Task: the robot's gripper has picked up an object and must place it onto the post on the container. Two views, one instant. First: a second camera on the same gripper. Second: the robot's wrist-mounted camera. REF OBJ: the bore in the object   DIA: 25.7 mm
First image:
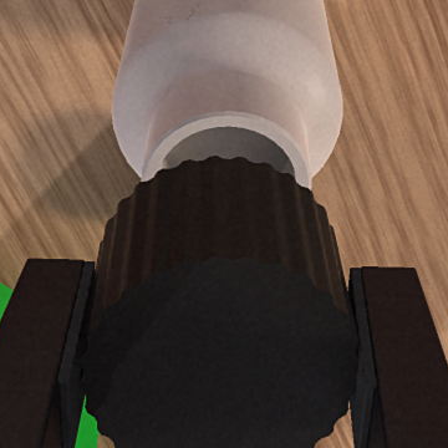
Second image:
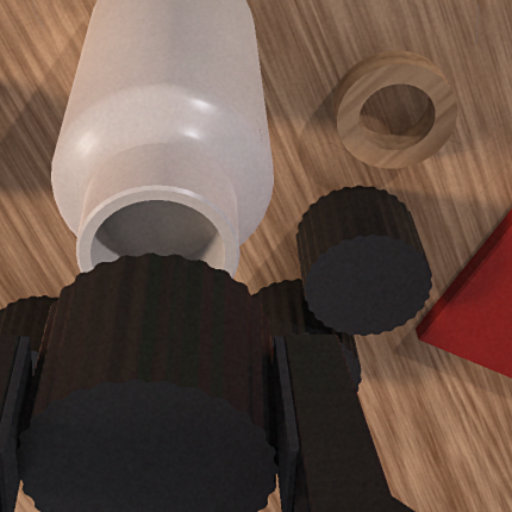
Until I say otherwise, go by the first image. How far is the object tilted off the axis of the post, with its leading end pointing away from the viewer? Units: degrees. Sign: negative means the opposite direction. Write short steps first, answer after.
Leading end at (219, 259)
20 mm back along its center line: (221, 373)
If it were straight, that would be at (215, 381)
The difference has a component of 7.9 px toward the viewer
At about 6.88 px/mm, that's 7.9 / 6.88 = 1.1 mm
Its rear end leans asin(1.1 / 20) = 3° that way, so its leading end points away from the viewer
Answer: 3

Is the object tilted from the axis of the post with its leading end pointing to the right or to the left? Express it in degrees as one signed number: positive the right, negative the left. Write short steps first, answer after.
Leading end at (219, 259)
20 mm back along its center line: (221, 373)
If it were straight, that would be at (215, 381)
The difference has a component of 6.0 px to the right
At about 9.13 px/mm, that's 6.0 / 9.13 = 0.7 mm
Its rear end leans asin(0.7 / 20) = 2° that way, so its leading end points to the left
Answer: -2

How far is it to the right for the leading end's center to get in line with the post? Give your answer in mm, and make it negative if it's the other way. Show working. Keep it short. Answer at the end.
Leading end at (219, 259), post at (226, 186)
Gap along the axis ≈ 16.9 mm
Pushed straight on, it lands at (221, 182)
Its miss has a component of 5.7 px to the left
Scale that way ≈ 6.86 px/mm
Offset = 5.7 / 6.86 = 0.8 mm
Answer: 0.8

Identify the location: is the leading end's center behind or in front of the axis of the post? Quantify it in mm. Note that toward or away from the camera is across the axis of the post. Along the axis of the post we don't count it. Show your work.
The first image: leading end at (219, 259), post at (226, 186)
The second image: leading end at (159, 339), post at (158, 255)
Let g be the gap along the axis, d the offset away from the first image's camera, and s the offset to the right in the first image
s ≈ -0.8 mm
In the first image it looks 9.2 mm out along the axis: 0.58 g + 0.81 d = 9.2
In the second image it looks 11.1 mm out along the axis: 0.62 g - 0.78 d + 0.05 s = 11.1
Solving: g = 17.0 mm, d = -0.8 mm
Answer: 0.8 mm in front
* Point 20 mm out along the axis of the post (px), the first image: (225, 281)
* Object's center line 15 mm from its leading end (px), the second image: (150, 433)
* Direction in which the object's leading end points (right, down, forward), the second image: [0.02, -0.49, 0.87]
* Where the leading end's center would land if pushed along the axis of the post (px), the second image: (163, 259)

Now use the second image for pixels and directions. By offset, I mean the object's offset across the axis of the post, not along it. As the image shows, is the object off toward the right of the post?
Yes

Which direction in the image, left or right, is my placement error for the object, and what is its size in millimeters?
Right, 0.9 mm
